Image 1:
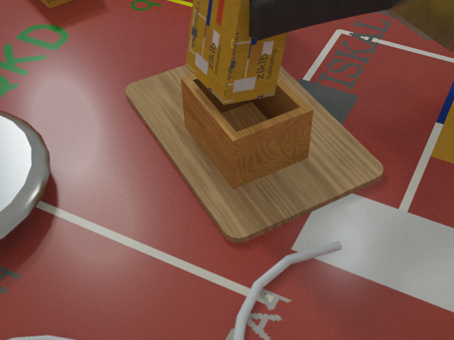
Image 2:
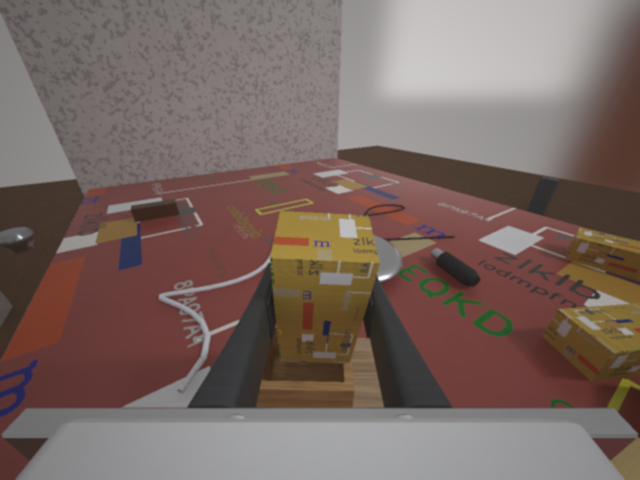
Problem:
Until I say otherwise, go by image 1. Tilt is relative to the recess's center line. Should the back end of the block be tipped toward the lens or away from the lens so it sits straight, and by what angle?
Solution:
Toward the lens, 9°

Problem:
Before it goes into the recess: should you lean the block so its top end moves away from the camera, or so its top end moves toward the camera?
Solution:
toward

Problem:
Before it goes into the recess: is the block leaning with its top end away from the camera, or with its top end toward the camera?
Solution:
away

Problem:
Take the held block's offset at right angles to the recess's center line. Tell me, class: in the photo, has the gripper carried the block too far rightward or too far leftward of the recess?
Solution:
It has carried it too far leftward.

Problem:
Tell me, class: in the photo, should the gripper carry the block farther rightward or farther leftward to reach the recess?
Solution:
It should carry it farther rightward.

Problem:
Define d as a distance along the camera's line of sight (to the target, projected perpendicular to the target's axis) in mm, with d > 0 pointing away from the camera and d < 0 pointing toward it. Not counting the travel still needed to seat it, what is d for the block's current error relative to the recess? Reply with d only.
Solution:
2.7

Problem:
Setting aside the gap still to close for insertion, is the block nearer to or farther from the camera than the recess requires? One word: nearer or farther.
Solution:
farther

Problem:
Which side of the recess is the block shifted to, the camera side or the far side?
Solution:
The far side, 2.7 mm.

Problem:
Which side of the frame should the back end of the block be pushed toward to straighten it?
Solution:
Left

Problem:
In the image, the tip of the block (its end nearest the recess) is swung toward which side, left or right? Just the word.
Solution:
left

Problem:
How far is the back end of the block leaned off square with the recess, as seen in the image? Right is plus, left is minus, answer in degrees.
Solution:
9°
